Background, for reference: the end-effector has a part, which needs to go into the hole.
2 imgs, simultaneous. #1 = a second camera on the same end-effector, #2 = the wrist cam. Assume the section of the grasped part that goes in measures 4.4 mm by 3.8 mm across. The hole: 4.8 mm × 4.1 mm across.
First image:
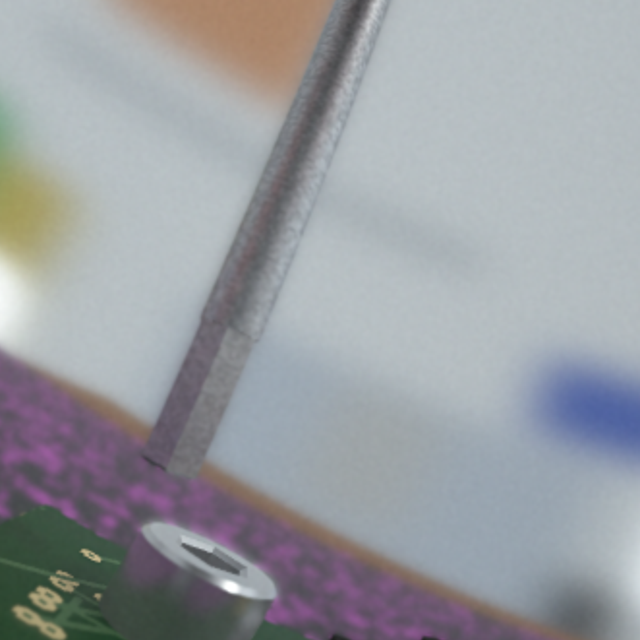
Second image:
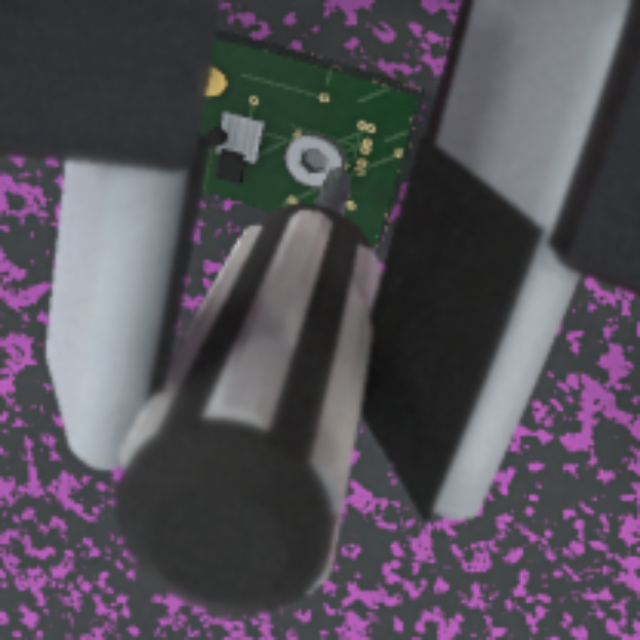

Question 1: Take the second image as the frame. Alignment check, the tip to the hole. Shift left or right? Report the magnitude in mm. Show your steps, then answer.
Tip at [339, 177], hole at [313, 161]
Gap along the axis ≈ 3.7 mm
Pushed straight in, it lands at [342, 174]
Its miss has a component of 31.6 px right
Scale that way ≈ 6.1 px/mm
Offset = 31.6 / 6.1 = 5.2 mm
Answer: left, 5.2 mm
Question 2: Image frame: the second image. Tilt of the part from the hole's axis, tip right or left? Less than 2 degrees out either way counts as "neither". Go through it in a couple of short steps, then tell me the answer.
Tip at [339, 177]
50 mm back along its center line: [315, 251]
If it were straight, that would be at [282, 237]
The difference has a component of 35.4 px right
At about 7.99 px/mm, that's 35.4 / 7.99 = 4.4 mm
Its tail end leans asin(4.4 / 50) = 5° that way, so its tip points left
Answer: left
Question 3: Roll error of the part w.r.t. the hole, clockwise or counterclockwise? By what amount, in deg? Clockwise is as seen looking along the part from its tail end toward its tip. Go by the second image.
Hard to tell from this view: somewhere between 23 degrees clockwise and 6 degrees counterclockwise. A closer look or another angle would help.
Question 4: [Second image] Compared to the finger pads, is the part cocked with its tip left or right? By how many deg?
right, 23 degrees
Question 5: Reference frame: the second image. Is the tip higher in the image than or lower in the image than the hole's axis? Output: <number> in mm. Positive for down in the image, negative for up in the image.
0.6
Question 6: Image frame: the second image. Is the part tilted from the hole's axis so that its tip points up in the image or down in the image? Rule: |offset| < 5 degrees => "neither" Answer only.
neither
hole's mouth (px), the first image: [212, 556]
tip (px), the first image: [168, 469]
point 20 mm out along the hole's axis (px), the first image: [355, 285]
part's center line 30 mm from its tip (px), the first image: [332, 78]
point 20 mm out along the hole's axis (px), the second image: [291, 180]
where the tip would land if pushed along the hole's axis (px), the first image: [141, 516]
